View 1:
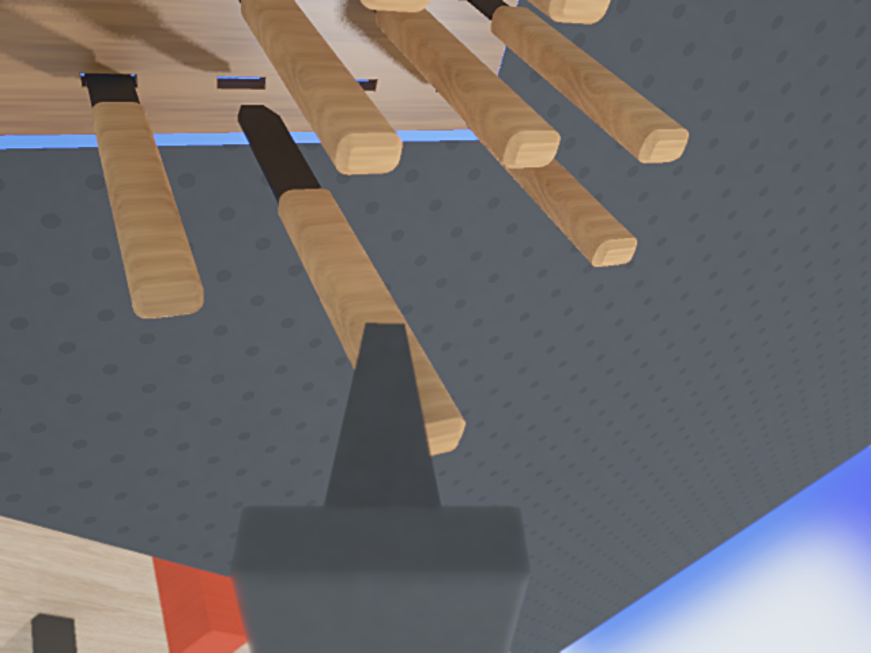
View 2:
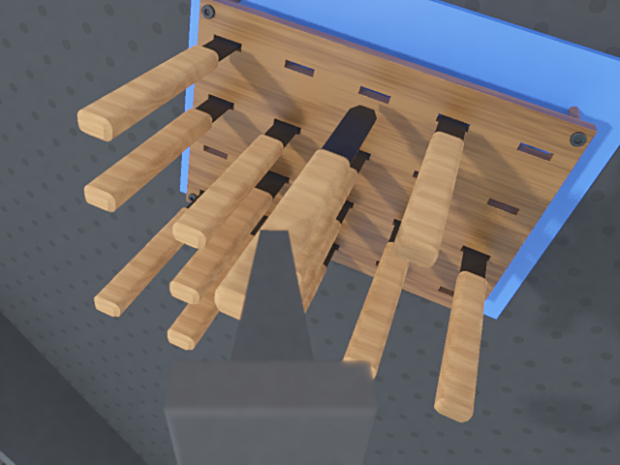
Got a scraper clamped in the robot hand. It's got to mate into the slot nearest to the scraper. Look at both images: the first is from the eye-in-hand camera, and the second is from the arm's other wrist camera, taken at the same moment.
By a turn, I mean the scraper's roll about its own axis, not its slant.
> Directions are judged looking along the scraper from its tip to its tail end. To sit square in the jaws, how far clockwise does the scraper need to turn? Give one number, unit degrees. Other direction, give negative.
8.3
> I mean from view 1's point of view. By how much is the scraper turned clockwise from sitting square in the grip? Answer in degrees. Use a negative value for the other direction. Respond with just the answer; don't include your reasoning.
8.3
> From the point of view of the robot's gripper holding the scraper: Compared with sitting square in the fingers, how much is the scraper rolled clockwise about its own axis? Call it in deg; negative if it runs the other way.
8.3
